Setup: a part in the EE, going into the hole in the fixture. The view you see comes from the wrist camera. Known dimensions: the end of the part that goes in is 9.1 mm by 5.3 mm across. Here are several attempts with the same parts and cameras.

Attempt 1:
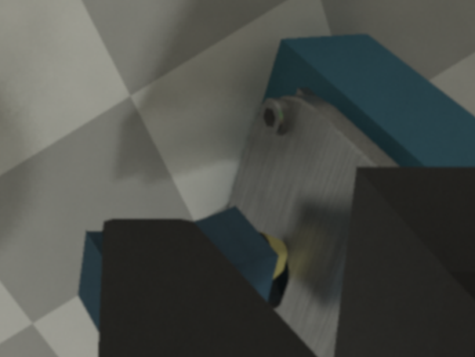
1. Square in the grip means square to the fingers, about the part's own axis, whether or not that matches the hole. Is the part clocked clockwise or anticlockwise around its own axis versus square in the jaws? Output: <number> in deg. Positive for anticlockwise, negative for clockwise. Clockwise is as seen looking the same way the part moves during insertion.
-11
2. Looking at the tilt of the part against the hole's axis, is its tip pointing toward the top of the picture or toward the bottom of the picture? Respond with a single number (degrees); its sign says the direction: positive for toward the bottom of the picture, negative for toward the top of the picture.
-2
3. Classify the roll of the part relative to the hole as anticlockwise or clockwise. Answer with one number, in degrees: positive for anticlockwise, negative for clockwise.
2
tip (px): (279, 256)

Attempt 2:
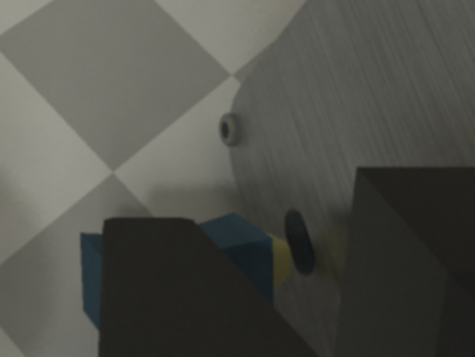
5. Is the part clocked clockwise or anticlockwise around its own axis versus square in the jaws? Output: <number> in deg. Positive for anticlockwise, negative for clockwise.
9
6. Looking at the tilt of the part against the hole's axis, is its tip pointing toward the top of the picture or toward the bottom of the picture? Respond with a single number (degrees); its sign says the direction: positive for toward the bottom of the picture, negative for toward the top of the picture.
-2
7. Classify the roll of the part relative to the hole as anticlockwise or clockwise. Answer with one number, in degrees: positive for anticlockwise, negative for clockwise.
-39
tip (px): (285, 258)

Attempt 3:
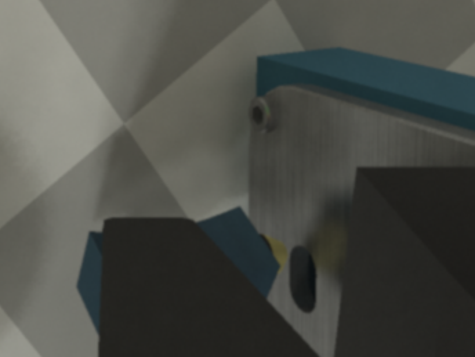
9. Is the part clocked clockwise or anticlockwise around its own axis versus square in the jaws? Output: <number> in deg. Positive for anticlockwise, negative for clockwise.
-20
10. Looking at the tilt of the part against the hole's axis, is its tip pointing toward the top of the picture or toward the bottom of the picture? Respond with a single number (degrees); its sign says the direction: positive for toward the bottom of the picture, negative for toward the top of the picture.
0
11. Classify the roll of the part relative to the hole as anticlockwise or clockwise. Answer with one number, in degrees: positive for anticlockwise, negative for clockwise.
-28
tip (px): (279, 256)

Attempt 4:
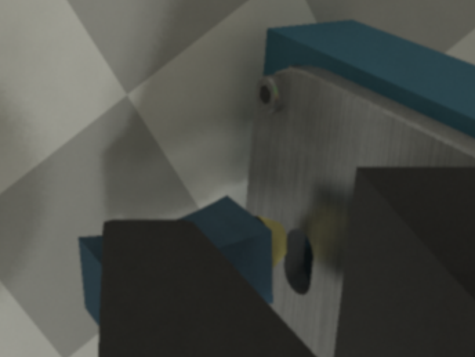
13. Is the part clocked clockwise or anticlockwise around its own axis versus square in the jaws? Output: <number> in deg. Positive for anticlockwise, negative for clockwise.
0
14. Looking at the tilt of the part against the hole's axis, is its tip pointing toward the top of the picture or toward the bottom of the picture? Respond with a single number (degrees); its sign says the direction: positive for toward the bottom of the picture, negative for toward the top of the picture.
-5
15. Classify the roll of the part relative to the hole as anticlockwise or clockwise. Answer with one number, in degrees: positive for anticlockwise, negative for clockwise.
0
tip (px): (280, 238)

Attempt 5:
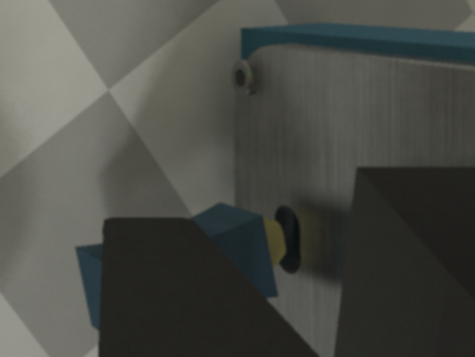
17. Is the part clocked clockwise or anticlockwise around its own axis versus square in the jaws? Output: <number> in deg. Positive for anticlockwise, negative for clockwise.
16
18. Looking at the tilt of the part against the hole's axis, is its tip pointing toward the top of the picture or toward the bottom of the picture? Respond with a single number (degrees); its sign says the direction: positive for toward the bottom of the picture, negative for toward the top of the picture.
-8
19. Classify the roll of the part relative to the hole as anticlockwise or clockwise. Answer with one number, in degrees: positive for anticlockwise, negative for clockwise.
4
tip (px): (278, 237)

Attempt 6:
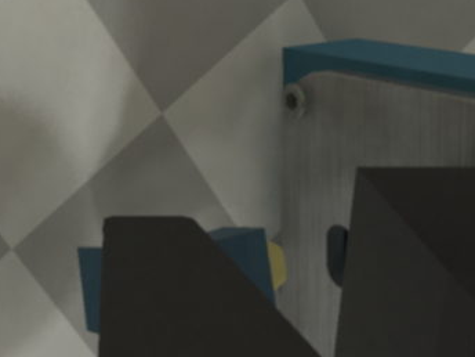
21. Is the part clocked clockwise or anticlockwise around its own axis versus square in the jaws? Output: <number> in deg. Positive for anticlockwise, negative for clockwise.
26
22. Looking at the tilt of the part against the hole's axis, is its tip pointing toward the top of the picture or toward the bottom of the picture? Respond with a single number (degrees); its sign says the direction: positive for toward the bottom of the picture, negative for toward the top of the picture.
3
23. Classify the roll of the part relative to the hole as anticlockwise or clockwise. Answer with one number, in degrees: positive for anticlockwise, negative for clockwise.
17
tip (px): (279, 263)

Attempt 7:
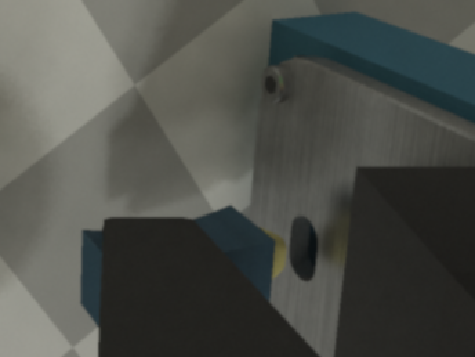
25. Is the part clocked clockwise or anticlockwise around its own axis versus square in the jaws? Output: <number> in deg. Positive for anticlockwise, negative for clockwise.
0
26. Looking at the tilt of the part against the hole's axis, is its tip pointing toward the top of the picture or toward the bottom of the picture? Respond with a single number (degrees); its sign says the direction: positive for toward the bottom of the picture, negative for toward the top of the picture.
0
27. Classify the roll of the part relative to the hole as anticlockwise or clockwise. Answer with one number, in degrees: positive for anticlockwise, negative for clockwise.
0
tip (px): (279, 252)

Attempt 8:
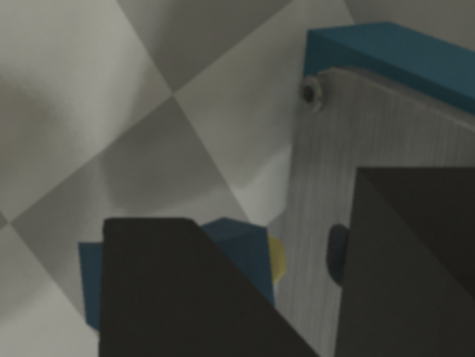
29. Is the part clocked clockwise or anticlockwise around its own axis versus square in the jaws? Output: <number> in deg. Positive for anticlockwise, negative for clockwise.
18
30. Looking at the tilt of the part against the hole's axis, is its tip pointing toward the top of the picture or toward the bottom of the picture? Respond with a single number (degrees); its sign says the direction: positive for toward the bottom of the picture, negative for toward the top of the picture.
0
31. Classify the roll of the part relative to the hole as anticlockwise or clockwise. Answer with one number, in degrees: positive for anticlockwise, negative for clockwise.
18
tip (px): (279, 256)
